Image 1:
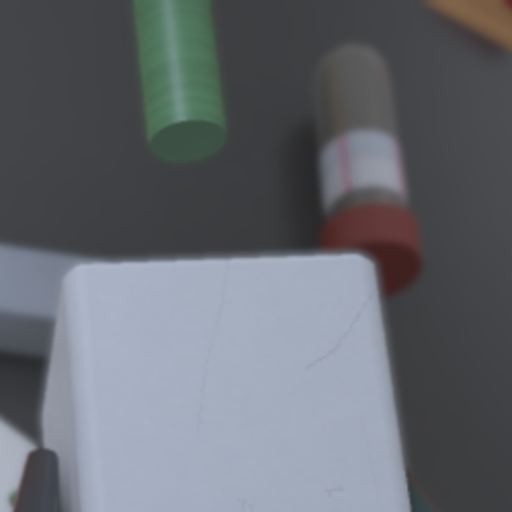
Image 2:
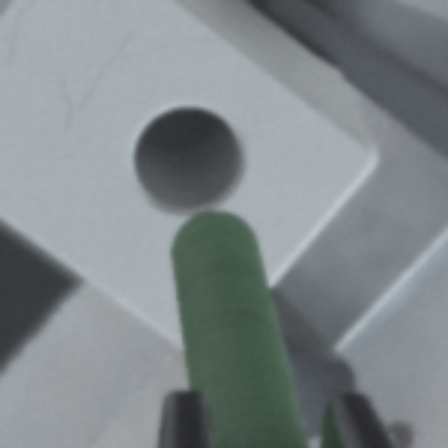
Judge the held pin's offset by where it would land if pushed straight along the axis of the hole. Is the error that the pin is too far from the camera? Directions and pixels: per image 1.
No
